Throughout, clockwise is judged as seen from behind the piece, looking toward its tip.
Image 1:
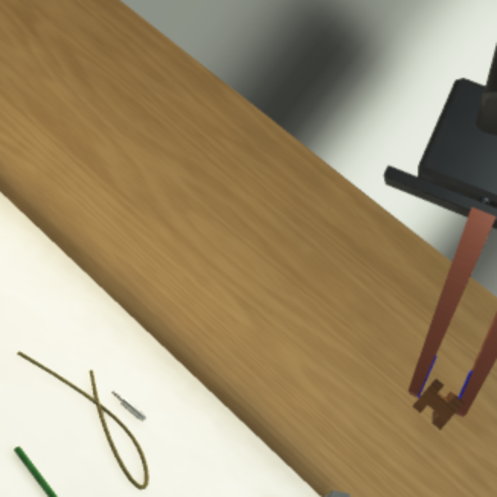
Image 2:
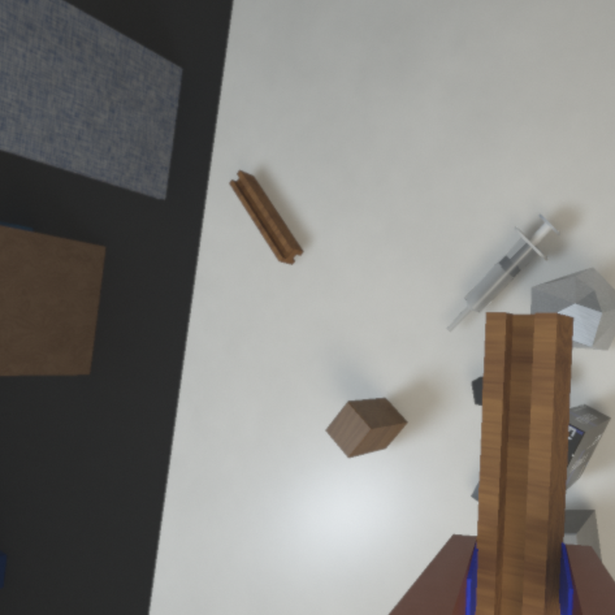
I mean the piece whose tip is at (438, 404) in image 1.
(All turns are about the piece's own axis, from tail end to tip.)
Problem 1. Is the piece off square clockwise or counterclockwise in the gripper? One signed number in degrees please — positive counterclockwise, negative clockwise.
17
